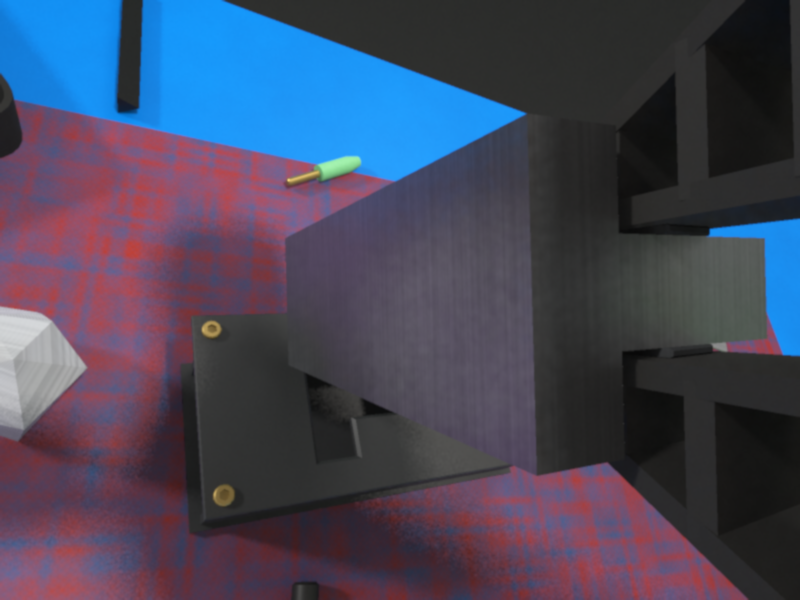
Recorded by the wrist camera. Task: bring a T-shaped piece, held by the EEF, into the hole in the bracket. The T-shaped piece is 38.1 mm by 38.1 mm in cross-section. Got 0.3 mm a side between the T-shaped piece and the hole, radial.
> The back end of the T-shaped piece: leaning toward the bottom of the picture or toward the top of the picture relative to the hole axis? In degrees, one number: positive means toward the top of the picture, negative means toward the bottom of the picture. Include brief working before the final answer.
Tip at [347, 299]
50 mm back along its center line: [416, 298]
If it were straight, that would be at [413, 212]
The difference has a component of 74.0 px toward the bottom of the picture
At about 3.62 px/mm, that's 74.0 / 3.62 = 20.4 mm
Its back end leans asin(20.4 / 50) = 24° that way, so its tip points toward the top of the picture
Answer: -24
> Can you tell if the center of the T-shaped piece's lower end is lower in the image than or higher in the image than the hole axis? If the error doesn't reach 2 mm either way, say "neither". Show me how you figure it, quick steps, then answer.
Tip at [347, 299], hole at [366, 393]
Gap along the axis ≈ 19.9 mm
Pushed straight in, it lands at [328, 324]
Its miss has a component of 63.6 px toward the top of the picture
Scale that way ≈ 2.78 px/mm
Offset = 63.6 / 2.78 = 22.9 mm
Answer: Higher
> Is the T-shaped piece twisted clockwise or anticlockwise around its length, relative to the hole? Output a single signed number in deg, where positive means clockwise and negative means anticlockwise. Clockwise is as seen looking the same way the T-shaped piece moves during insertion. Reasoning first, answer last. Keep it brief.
Across its tip, its midline runs from [345, 239] to [349, 360]
Matched to the hole, that would run from [345, 239] to [348, 360]
So it's rolled about 0°
Answer: 0
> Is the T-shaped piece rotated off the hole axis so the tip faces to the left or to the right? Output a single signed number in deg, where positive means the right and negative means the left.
-3
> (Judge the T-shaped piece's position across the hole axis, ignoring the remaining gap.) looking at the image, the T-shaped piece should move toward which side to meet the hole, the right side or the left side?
the right side
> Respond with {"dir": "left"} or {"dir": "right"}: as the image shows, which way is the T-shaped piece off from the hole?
{"dir": "left"}
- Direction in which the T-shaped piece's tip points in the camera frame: [-0.41, 0.01, 0.91]
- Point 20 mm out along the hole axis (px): [389, 375]
